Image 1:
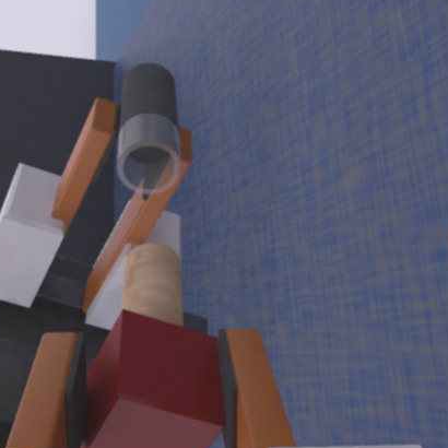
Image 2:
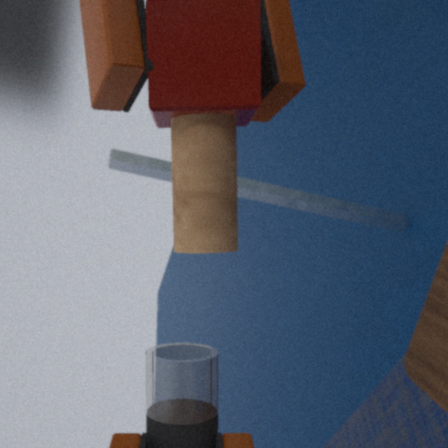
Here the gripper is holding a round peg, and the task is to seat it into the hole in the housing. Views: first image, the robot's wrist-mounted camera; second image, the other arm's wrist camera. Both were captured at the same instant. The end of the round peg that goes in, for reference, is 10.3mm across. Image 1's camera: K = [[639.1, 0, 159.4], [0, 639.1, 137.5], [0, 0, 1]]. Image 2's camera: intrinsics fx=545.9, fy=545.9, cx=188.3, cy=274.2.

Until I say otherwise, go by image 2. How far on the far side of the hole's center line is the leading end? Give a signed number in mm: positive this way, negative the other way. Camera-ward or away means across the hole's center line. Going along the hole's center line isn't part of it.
-7.7
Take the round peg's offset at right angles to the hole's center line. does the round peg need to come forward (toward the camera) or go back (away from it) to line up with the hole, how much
back, 7.7 mm
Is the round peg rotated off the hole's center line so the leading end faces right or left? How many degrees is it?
1.3° right
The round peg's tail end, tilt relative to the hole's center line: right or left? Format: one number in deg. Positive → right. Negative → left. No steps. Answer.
-1.3
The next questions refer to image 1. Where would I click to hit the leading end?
(153, 264)
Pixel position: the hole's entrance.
(149, 168)
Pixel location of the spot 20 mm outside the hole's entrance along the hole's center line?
(149, 233)
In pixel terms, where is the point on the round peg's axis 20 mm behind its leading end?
(151, 351)
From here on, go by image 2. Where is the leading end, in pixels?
(205, 250)
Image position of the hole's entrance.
(182, 351)
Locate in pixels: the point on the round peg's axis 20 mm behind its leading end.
(203, 123)
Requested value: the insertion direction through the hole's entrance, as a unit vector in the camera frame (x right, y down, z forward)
[0.00, 0.99, 0.12]
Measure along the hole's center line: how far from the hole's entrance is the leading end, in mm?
18.6 mm
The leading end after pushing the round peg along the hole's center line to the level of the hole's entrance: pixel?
(205, 364)
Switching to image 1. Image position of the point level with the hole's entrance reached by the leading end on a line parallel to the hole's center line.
(152, 202)
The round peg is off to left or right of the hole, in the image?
Right
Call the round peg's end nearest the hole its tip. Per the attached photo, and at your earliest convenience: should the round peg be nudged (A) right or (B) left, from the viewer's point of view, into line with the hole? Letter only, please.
B
